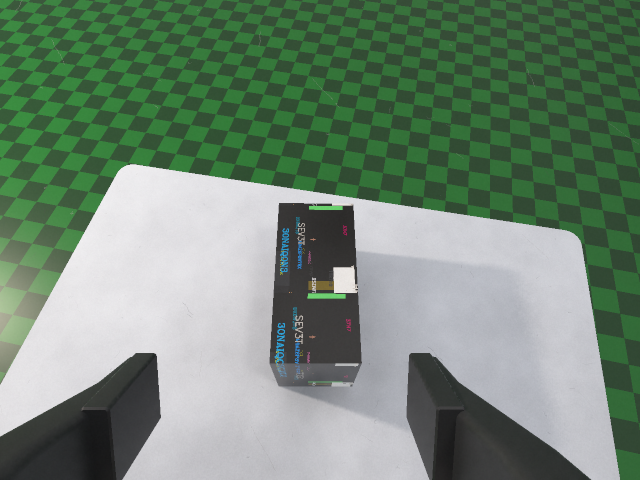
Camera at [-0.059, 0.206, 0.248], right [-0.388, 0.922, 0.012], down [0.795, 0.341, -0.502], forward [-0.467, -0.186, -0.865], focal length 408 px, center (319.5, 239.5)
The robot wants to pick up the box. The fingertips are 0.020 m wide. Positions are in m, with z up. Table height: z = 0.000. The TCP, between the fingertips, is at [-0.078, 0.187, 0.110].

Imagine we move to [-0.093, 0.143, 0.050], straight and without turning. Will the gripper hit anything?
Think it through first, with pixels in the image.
Path of the gripper's tip: [283, 386] to [223, 344]
Height above the table: 0.110 m to 0.050 m
After 0.064 m, a finger hits the box at [331, 363].
Answer: Yes.

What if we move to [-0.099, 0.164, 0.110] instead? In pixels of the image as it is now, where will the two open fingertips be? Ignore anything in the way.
[138, 303] and [362, 303]

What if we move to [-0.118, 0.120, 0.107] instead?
[76, 226] and [274, 227]

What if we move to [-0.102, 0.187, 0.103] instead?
[203, 325] and [422, 325]
